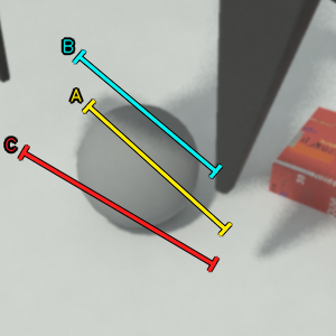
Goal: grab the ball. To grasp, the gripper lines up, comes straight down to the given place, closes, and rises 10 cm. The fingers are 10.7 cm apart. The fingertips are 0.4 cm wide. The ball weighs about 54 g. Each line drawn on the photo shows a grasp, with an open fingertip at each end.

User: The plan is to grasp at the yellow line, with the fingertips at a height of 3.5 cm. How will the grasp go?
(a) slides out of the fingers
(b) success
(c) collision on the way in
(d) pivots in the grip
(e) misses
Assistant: b
